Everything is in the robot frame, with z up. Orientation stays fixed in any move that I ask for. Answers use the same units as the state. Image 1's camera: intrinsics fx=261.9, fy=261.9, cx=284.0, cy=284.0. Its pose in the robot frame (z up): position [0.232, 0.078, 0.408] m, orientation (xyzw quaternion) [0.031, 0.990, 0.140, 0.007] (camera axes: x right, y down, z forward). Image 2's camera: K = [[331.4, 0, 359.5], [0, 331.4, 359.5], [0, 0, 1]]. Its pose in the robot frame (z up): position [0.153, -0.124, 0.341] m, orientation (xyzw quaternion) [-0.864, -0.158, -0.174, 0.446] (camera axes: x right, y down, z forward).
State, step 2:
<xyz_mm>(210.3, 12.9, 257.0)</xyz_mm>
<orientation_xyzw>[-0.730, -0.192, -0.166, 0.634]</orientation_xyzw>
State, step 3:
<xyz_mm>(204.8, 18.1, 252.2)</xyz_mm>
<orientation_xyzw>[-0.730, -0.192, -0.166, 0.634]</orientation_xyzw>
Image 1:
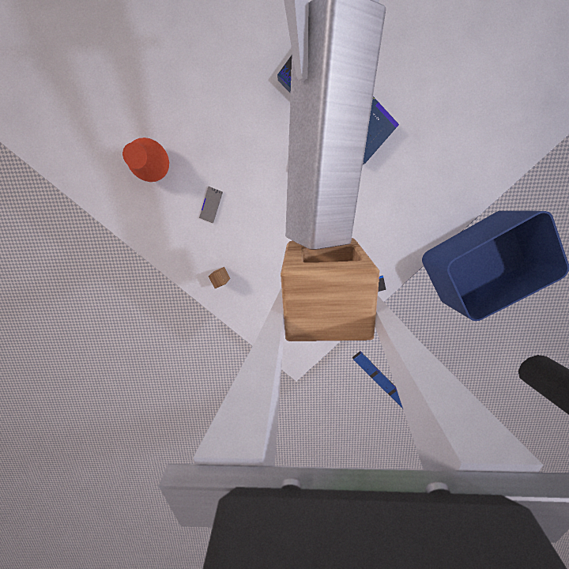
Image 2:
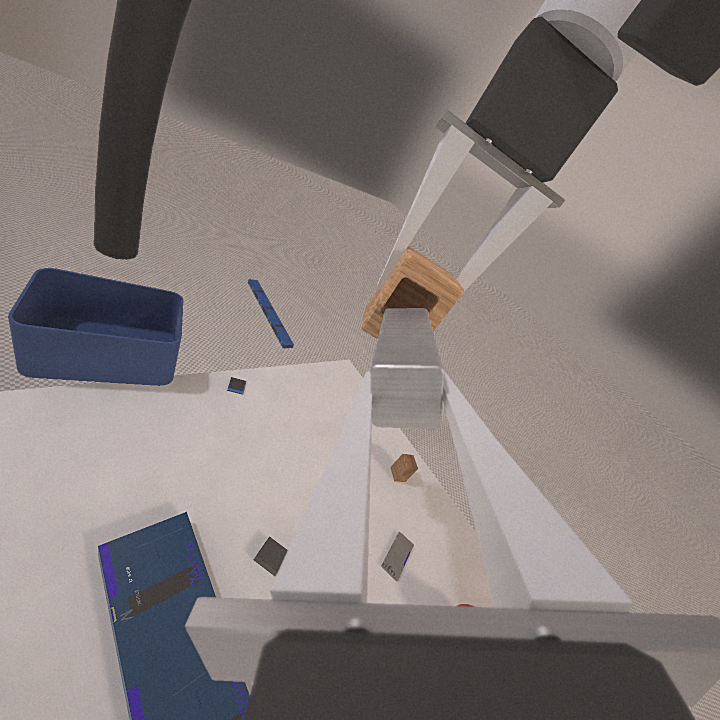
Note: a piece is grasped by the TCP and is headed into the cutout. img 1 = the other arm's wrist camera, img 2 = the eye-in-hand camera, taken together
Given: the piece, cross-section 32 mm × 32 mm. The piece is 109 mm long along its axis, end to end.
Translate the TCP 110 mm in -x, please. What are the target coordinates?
(94.8, 18.1, 252.2)
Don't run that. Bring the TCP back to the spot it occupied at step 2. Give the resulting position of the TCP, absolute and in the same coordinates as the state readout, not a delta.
(210.3, 12.9, 257.0)
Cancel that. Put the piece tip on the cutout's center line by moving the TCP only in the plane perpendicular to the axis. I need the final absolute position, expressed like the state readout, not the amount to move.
(199.1, 20.0, 267.8)
